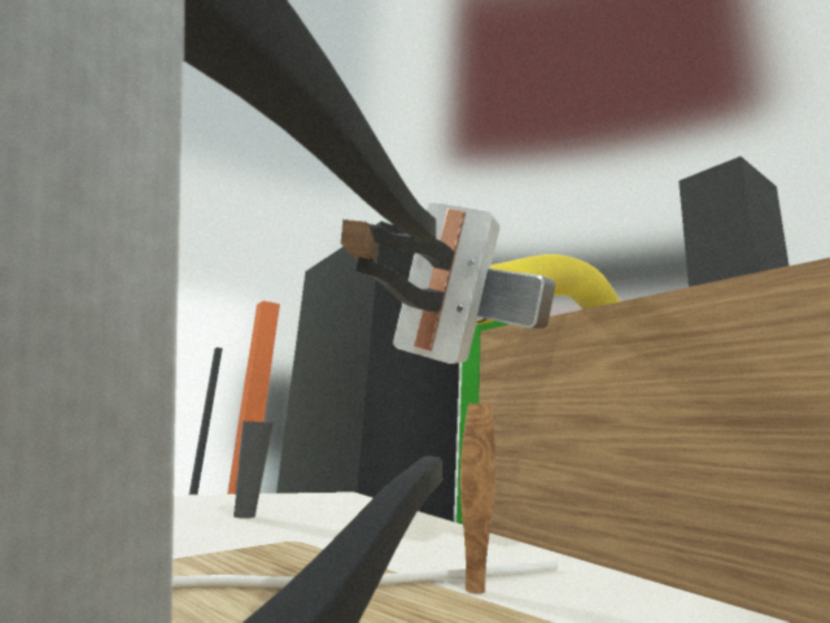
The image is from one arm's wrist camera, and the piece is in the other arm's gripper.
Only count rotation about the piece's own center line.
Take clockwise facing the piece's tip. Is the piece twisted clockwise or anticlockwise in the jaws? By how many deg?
Anticlockwise, 8°

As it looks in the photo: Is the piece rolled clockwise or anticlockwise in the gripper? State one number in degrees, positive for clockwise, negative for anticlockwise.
-8
